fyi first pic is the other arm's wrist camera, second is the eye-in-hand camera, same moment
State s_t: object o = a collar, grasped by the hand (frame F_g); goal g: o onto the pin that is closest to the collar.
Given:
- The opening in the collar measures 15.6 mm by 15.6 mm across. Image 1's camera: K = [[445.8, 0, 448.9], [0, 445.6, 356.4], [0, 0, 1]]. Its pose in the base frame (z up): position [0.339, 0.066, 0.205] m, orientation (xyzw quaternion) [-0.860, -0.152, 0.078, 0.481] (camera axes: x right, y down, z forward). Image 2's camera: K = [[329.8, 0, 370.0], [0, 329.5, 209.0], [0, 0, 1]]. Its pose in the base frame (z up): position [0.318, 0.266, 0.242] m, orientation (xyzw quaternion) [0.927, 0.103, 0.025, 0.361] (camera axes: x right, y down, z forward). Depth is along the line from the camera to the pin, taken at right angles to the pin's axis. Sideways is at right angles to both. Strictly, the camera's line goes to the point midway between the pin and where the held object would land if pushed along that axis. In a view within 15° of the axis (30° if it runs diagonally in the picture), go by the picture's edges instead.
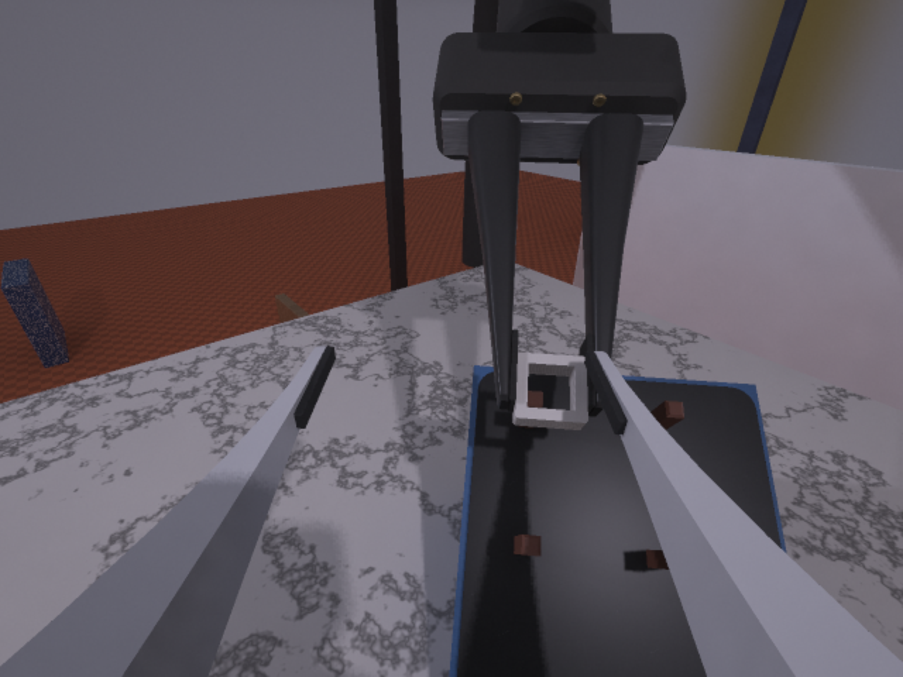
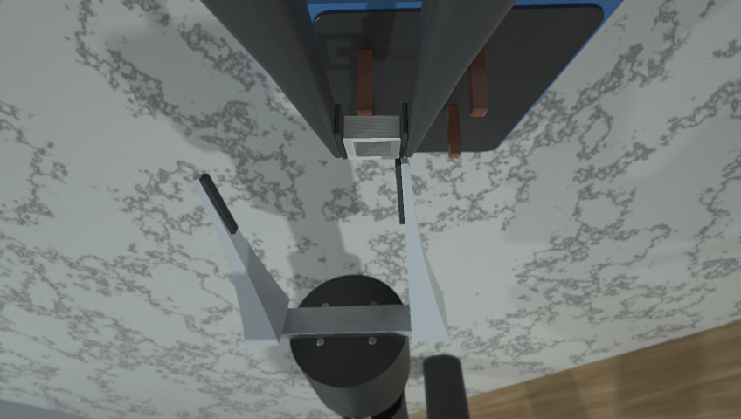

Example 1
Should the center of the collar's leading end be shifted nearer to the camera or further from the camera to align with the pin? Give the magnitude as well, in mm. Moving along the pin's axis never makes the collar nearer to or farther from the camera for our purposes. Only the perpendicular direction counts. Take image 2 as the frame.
0.5 mm nearer

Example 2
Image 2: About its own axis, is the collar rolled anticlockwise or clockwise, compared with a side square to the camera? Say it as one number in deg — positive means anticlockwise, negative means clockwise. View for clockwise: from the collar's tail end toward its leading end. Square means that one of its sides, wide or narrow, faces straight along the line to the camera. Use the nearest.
+2

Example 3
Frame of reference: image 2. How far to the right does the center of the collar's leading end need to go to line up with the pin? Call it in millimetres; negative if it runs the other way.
-3.6

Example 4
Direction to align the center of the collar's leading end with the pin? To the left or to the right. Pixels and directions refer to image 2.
Left
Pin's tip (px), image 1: [534, 398]
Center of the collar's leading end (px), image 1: [547, 395]
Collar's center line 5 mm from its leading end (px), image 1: [549, 391]
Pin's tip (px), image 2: [364, 115]
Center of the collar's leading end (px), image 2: [372, 128]
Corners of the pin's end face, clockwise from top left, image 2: [359, 113], [369, 113], [369, 118], [360, 118]
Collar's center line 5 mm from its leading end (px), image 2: [372, 139]
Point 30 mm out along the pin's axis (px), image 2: [363, 181]
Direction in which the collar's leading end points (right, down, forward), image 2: [0.01, -0.98, 0.22]
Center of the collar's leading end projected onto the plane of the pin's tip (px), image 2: [372, 116]
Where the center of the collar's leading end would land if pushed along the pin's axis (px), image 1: [544, 400]
